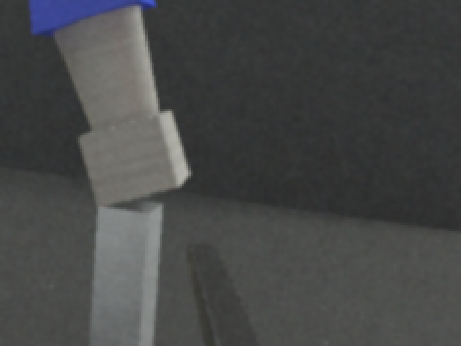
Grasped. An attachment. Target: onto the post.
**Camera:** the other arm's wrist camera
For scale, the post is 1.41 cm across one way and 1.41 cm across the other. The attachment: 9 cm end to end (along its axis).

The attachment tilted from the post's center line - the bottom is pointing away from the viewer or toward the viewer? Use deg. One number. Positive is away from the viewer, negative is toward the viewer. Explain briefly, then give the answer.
If it were straight, the attachment would be seen about 78° from end-on
It's seen about 83° from end-on
Its top leans 83 - 78 = 5° away from the viewer, so its bottom points toward the viewer
Answer: -5

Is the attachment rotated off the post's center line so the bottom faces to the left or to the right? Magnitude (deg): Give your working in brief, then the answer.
Bottom at [145, 190]
50 mm back along its center line: [95, 17]
If it were straight, that would be at [157, 8]
The difference has a component of 62.1 px to the left
At about 3.65 px/mm, that's 62.1 / 3.65 = 17.0 mm
Its top leans asin(17.0 / 50) = 20° that way, so its bottom points to the right
Answer: 20° right

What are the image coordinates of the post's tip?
[131, 204]

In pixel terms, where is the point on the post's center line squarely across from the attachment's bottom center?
[132, 189]

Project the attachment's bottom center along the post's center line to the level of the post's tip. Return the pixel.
[144, 205]
